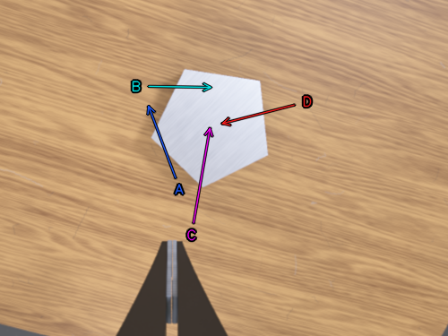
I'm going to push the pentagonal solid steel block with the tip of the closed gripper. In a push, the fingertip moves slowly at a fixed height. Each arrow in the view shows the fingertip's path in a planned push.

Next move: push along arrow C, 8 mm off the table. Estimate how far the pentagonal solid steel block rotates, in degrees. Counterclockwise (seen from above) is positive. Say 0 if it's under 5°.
0
